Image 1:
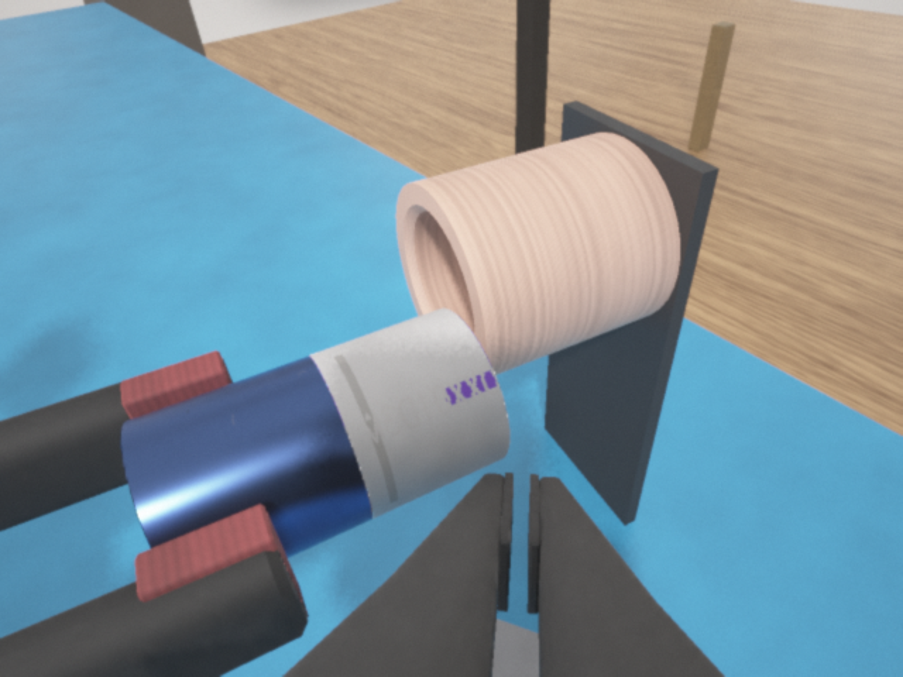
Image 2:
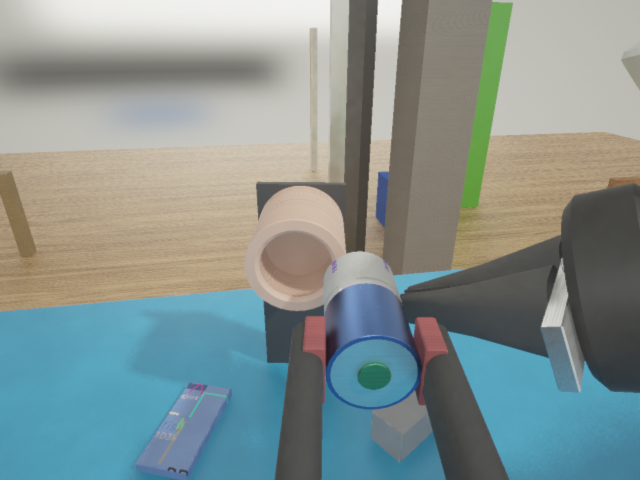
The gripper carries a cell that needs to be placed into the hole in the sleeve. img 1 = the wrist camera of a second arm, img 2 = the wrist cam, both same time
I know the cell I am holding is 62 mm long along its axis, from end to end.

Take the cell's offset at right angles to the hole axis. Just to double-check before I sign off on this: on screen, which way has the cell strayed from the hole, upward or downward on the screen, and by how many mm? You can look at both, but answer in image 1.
Downward, 22.6 mm

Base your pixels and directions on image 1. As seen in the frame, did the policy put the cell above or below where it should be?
Below

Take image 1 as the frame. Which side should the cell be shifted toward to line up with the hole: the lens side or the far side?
the far side
